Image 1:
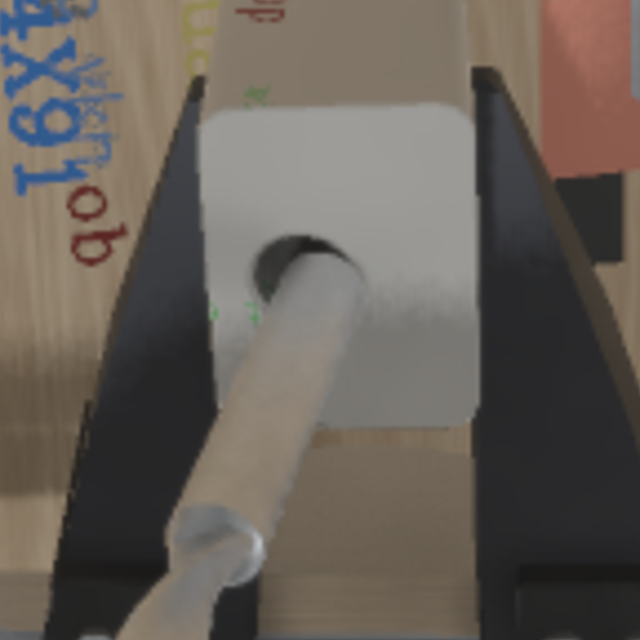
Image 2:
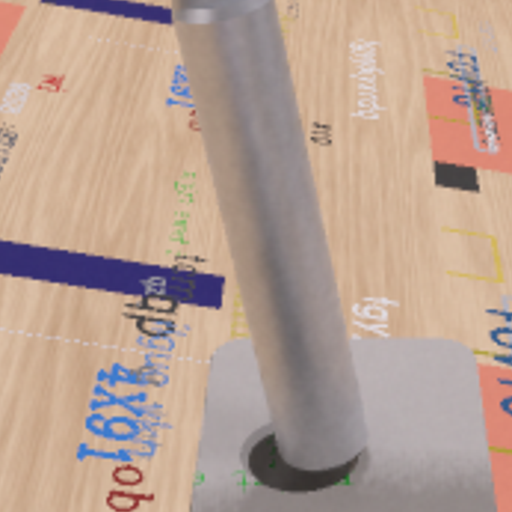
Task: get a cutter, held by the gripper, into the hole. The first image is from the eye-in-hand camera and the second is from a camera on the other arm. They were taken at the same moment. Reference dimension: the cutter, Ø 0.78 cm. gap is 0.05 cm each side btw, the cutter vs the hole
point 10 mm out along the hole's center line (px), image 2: [298, 354]
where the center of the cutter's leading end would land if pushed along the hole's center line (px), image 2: [325, 454]
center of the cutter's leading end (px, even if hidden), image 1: [324, 285]
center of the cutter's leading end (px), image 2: [325, 447]
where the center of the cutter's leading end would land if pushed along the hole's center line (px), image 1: [324, 281]
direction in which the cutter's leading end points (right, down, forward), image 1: [0.31, -0.41, 0.85]
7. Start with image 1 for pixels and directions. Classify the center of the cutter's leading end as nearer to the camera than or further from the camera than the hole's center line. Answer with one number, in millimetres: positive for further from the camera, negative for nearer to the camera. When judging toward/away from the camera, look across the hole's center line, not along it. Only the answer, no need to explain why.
-0.1
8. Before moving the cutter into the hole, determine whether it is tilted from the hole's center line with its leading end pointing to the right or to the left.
right
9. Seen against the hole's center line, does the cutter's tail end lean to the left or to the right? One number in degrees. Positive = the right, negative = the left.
-10.5
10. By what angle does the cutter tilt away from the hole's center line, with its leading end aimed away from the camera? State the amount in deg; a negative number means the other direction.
-0.6
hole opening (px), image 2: [299, 453]
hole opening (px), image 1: [300, 280]
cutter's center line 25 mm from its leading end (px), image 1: [262, 432]
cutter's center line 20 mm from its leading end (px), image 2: [278, 245]
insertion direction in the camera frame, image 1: [0.14, -0.42, 0.90]
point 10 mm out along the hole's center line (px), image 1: [297, 336]
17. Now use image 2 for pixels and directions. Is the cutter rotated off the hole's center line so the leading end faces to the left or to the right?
right
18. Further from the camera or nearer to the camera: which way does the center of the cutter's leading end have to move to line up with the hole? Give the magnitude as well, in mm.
further, 0.2 mm
